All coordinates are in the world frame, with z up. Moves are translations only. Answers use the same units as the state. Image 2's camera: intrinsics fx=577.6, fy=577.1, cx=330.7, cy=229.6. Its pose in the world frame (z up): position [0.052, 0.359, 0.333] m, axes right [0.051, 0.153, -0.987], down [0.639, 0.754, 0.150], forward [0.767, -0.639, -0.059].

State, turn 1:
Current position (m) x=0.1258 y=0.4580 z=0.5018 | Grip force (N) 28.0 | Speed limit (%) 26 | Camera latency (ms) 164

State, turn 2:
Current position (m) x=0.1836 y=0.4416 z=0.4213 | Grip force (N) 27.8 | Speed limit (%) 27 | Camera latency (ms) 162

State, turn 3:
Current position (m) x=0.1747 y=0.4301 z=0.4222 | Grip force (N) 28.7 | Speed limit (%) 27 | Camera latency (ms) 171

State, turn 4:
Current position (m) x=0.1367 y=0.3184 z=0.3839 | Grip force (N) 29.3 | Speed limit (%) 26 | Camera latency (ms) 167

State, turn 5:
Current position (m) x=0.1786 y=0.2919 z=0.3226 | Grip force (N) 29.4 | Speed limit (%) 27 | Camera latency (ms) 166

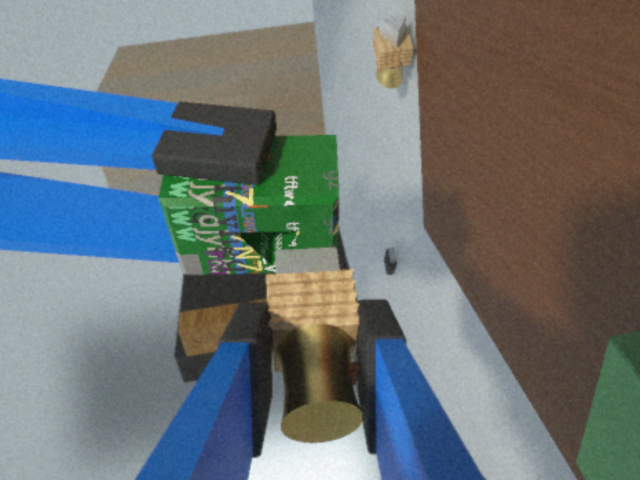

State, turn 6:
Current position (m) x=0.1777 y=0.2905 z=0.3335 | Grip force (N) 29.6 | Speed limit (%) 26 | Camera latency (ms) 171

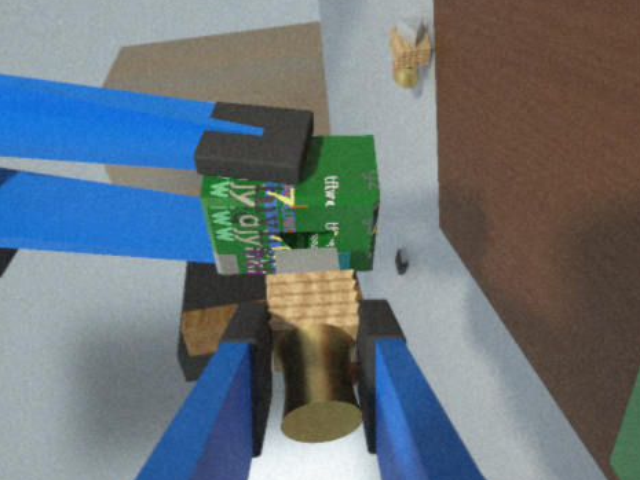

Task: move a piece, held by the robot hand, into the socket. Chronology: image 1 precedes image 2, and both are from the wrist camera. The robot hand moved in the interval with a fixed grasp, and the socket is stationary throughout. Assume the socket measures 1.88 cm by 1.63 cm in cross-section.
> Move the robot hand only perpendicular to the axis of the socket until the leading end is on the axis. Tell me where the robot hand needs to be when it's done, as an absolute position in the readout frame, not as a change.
x=0.1847 y=0.2905 z=0.3336
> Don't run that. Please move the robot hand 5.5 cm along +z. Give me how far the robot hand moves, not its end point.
x=0.0000 y=0.0000 z=0.0550
